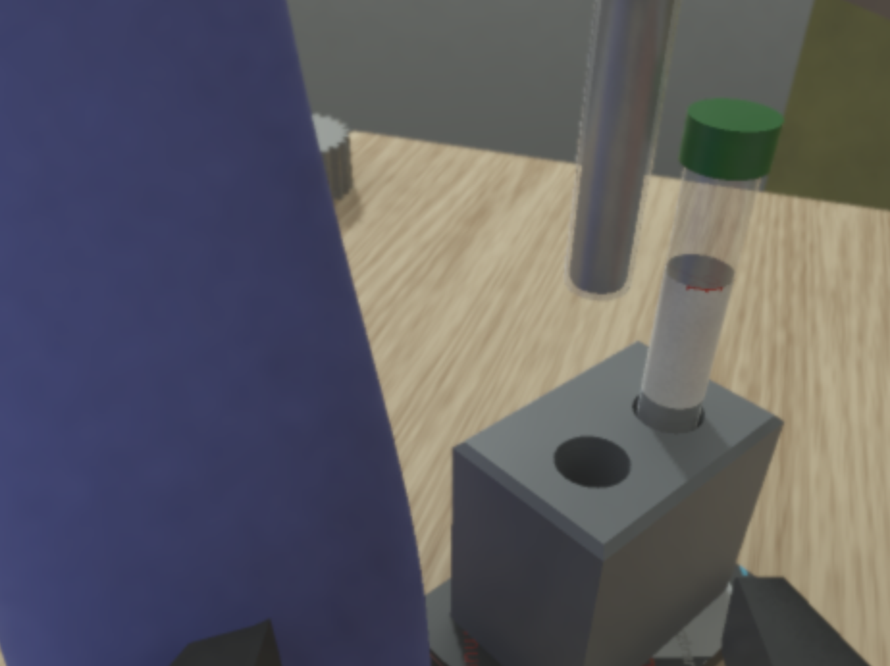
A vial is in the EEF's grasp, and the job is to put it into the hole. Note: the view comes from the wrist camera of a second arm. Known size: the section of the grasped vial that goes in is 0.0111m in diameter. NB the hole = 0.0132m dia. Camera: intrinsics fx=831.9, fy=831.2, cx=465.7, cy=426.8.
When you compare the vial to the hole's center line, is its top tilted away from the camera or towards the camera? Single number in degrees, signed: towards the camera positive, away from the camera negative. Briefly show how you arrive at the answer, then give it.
Lower end at (596, 285)
30 mm back along its center line: (623, 98)
If it were straight, that would be at (622, 99)
The difference has a component of 1.3 px away from the camera
At about 2.36 px/mm, that's 1.3 / 2.36 = 0.6 mm
Its top leans asin(0.6 / 30) = 1° that way, so its lower end points towards the camera
Final answer: -1
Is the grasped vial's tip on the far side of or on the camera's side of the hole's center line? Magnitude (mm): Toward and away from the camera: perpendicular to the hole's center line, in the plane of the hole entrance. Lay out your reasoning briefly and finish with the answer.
Lower end at (596, 285), hole at (592, 461)
Gap along the axis ≈ 25.3 mm
Pushed straight in, it lands at (580, 405)
Its miss has a component of 53.1 px away from the camera
Scale that way ≈ 3.6 px/mm
Offset = 53.1 / 3.6 = 14.8 mm
Final answer: 14.8 mm to the far side
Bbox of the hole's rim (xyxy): [553, 436, 631, 488]
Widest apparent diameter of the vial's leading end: 61 px
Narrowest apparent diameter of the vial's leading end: 30 px
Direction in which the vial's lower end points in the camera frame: [-0.03, 0.78, 0.63]
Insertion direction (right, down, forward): [-0.02, 0.77, 0.64]
